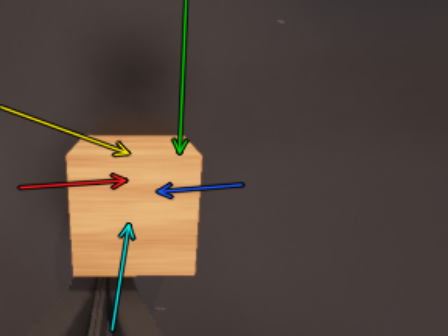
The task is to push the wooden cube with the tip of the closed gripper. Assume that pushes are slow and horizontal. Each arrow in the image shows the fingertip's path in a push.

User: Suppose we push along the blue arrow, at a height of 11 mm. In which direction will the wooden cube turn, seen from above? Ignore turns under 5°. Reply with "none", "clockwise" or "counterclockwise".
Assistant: none
